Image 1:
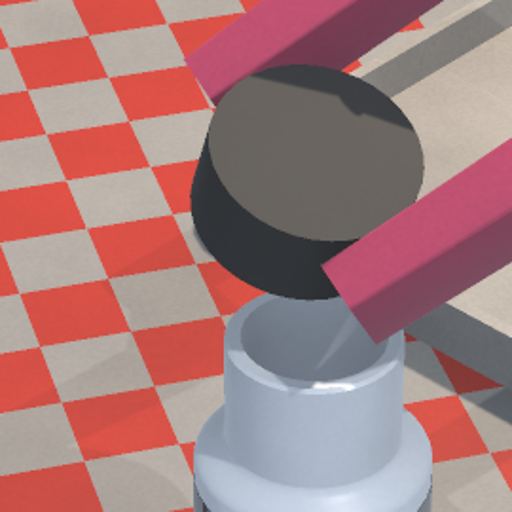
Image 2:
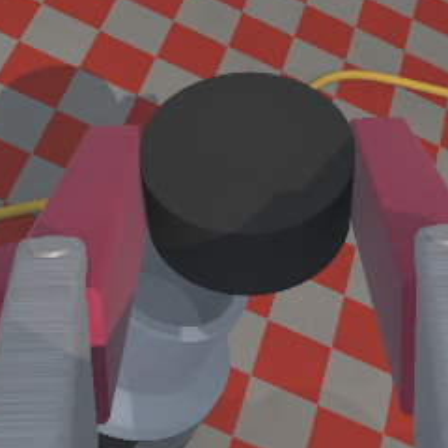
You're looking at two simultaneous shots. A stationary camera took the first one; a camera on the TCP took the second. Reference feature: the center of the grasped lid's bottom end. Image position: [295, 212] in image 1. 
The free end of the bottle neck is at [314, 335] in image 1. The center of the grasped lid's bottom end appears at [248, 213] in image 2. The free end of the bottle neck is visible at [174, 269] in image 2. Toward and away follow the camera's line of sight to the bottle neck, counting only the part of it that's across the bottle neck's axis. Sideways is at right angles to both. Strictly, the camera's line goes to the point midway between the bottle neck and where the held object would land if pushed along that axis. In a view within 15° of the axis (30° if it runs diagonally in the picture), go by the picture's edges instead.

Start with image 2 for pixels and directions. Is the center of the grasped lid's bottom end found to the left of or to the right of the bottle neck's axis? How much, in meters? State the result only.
0.0055 m right
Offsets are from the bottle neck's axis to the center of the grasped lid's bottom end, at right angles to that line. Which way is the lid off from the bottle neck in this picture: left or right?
right
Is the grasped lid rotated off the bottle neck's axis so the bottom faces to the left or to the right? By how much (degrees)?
20 deg right
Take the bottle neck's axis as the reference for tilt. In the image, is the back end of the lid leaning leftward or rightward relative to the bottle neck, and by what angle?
Leftward, 20°
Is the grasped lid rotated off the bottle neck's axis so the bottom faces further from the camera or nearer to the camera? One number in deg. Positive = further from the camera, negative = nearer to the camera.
9
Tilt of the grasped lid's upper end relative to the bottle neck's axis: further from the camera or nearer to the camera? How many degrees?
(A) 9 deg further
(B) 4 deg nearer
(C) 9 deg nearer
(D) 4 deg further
C
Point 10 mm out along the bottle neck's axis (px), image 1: [315, 277]
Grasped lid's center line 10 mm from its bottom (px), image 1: [310, 169]
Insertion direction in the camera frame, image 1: [0.03, 0.82, 0.57]
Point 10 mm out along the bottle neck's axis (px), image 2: [195, 232]
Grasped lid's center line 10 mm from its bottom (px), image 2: [247, 168]
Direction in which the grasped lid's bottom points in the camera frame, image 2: [0.02, 0.63, 0.78]
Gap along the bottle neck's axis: 0.0173 m
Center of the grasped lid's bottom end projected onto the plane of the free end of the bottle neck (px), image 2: [209, 278]
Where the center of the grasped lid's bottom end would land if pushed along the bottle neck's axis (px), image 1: [294, 313]
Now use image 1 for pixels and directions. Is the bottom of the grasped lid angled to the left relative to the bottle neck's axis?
Yes
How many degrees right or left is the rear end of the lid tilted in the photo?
12° right.
